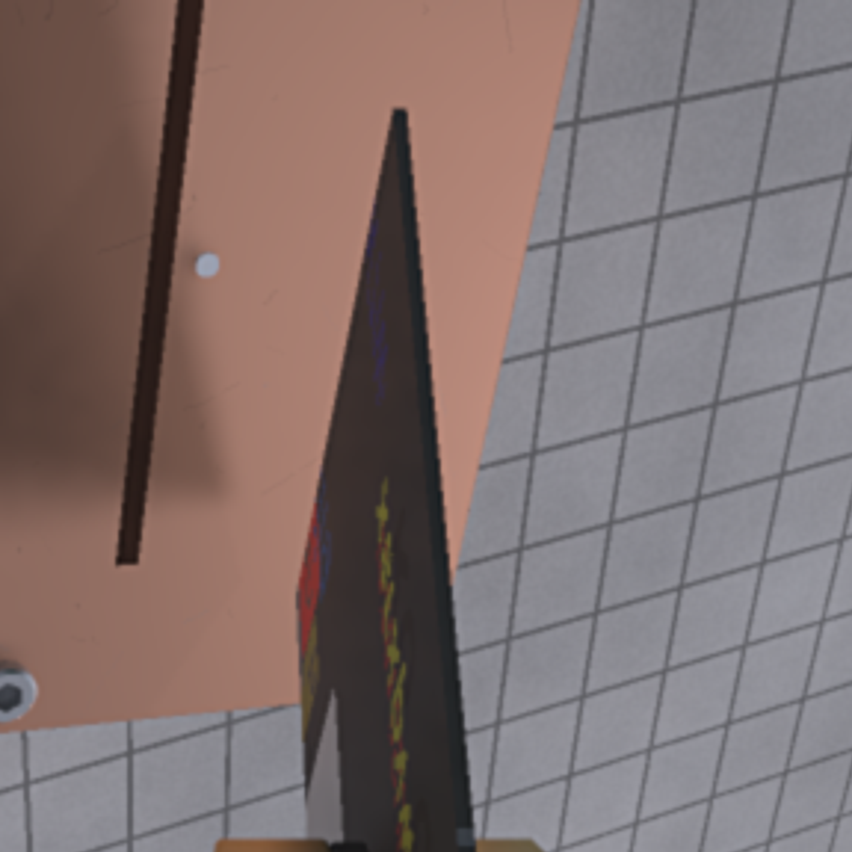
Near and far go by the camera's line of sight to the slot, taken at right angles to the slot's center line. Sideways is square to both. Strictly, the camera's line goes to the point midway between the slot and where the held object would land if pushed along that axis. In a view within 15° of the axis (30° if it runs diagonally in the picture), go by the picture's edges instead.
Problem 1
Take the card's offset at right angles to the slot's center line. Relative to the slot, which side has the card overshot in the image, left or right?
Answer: Right
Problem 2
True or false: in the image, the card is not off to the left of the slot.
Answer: True
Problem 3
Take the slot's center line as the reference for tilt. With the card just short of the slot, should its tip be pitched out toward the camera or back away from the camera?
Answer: Back away from the camera
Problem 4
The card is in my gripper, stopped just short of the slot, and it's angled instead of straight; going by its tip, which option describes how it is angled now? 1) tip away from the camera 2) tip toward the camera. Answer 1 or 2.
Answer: 2
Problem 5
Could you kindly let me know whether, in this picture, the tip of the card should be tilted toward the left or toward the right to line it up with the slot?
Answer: The tip should be tilted toward the left.
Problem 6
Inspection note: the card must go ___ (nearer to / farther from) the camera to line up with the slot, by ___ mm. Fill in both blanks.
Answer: Nearer to, 7.1 mm
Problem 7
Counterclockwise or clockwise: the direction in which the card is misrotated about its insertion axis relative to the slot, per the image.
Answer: counterclockwise
